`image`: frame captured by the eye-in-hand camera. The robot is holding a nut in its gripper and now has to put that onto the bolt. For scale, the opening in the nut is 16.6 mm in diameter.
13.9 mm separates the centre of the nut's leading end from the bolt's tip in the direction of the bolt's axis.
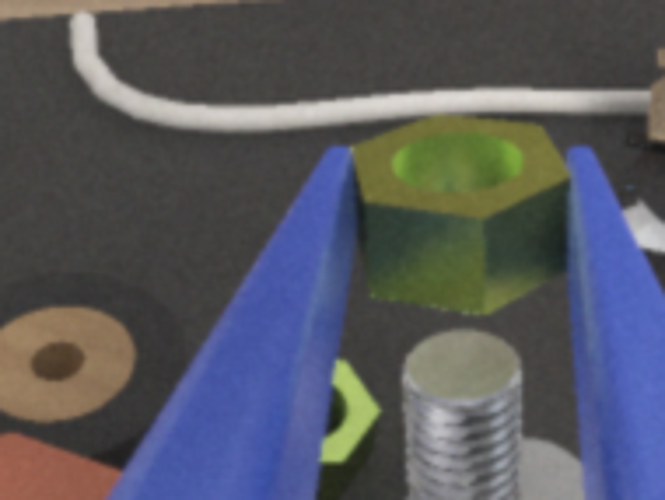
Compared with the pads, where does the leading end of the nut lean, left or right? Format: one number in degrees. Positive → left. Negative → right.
-1
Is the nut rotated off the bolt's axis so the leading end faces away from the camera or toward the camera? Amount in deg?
2 degrees toward
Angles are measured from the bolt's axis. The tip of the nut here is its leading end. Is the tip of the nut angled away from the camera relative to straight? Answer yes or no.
no
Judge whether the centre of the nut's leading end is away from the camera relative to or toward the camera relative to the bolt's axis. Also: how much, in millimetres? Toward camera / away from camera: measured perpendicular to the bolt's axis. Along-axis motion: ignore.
5 mm away
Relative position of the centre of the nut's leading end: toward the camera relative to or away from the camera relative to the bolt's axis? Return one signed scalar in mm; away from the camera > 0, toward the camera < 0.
5
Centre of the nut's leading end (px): (461,253)
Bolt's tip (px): (462,364)
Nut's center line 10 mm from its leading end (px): (459,186)
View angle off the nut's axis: 58 degrees
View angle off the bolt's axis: 51 degrees
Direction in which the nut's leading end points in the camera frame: [0.01, 0.92, 0.40]
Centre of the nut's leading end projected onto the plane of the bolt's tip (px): (462,339)
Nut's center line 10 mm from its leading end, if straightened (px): (460,187)
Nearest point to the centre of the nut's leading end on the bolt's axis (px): (461,276)
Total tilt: 2 degrees
